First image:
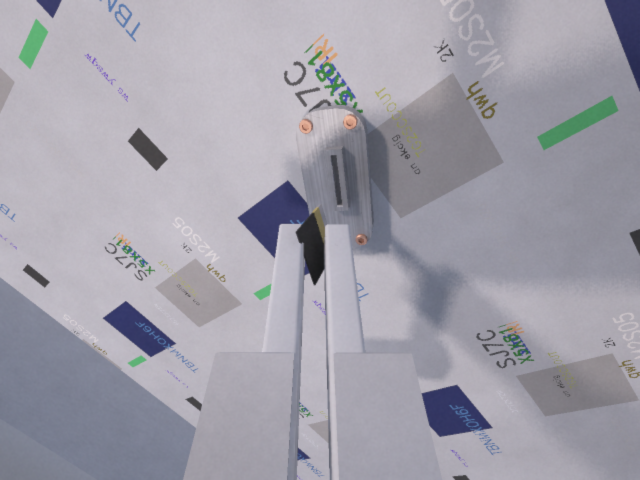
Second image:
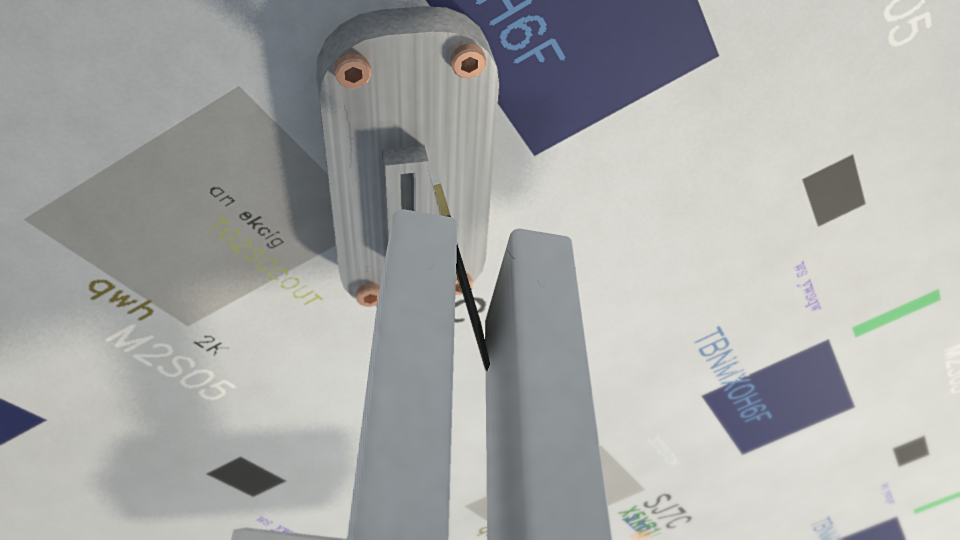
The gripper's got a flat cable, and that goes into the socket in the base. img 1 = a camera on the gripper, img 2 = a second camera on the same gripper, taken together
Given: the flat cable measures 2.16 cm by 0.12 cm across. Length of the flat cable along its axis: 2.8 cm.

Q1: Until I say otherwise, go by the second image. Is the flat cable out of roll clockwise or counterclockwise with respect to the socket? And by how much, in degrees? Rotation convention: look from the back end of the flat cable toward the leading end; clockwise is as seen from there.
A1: counterclockwise, 10 degrees
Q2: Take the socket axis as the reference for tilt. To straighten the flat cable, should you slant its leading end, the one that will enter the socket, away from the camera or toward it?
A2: away
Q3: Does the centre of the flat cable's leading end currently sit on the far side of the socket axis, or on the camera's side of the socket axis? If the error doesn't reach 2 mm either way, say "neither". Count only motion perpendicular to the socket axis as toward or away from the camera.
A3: camera's side
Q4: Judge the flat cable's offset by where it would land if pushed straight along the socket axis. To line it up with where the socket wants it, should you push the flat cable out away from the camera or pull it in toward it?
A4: Push out
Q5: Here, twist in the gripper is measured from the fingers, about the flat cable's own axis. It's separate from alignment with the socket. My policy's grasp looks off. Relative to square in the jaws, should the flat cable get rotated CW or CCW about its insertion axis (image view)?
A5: CW
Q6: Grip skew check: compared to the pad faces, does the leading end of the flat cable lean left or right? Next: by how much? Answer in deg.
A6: left, 17 degrees
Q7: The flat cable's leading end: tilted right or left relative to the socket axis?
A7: left
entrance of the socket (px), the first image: (336, 181)
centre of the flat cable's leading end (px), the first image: (327, 227)
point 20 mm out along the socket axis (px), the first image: (327, 202)
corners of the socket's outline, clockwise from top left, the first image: (330, 155), (336, 155), (342, 205), (337, 205)
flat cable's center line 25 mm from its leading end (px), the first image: (308, 255)
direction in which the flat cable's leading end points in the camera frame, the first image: [0.29, -0.43, 0.85]
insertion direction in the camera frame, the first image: [0.22, -0.53, 0.82]
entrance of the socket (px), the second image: (408, 221)
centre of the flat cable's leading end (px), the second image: (441, 207)
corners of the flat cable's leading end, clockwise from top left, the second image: (427, 165), (434, 163), (453, 243), (446, 245)
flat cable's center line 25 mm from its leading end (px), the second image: (480, 340)
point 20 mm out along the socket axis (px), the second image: (426, 306)
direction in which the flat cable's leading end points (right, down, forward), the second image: [-0.25, -0.80, 0.54]
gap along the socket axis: 12.6 mm
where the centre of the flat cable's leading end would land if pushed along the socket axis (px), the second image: (427, 154)
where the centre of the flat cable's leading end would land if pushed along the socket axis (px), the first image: (333, 213)
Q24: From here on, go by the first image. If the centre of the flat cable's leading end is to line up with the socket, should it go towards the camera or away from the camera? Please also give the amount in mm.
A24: towards, 15.2 mm
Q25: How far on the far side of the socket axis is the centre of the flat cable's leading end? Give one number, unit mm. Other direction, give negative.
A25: 15.2
